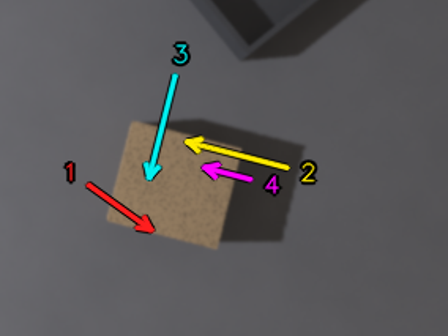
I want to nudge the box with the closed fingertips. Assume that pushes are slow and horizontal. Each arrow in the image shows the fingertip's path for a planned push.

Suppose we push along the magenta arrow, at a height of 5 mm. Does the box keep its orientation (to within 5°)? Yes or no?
No
